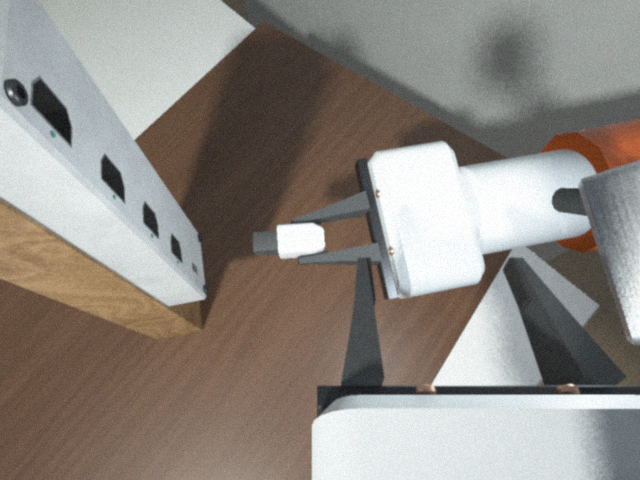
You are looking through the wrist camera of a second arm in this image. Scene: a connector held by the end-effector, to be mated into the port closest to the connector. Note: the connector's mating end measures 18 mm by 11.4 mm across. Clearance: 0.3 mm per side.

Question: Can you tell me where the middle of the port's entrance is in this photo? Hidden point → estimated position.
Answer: (176, 247)

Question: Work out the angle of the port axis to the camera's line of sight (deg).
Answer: 76

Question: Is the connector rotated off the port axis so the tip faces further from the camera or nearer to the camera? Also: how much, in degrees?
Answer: 2 degrees further

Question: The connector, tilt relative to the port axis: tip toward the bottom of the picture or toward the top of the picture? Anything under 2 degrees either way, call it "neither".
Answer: up

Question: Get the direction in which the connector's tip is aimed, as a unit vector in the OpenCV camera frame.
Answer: [-1.00, 0.07, -0.05]

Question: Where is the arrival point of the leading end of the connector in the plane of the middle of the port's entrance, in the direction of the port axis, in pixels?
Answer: (179, 258)

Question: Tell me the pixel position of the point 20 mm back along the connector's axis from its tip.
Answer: (288, 241)

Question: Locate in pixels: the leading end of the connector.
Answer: (254, 244)

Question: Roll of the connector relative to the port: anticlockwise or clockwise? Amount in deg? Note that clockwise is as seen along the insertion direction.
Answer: 11 degrees anticlockwise

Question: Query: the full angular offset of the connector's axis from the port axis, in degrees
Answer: 7
